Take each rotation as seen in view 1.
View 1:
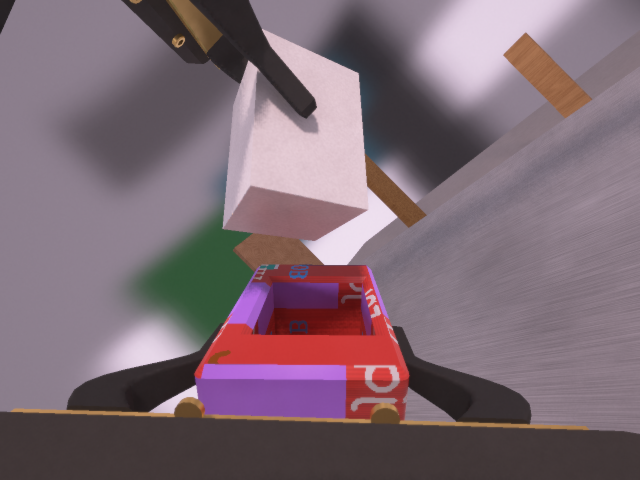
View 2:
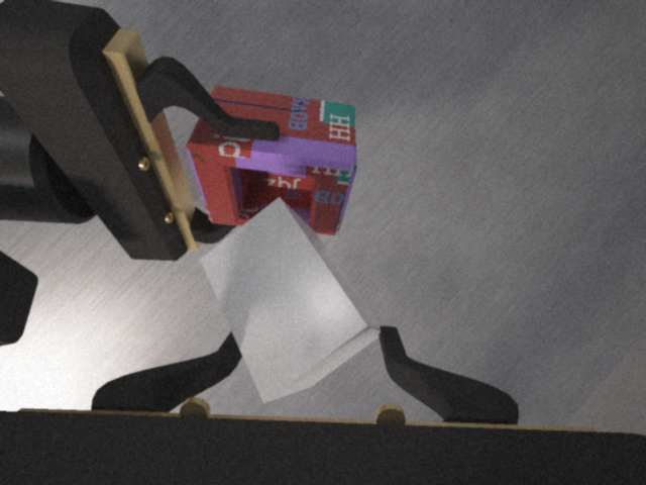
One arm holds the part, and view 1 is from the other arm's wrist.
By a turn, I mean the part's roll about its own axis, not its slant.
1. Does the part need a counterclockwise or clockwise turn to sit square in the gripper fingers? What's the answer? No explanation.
Counterclockwise

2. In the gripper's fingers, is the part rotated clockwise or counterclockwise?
Clockwise
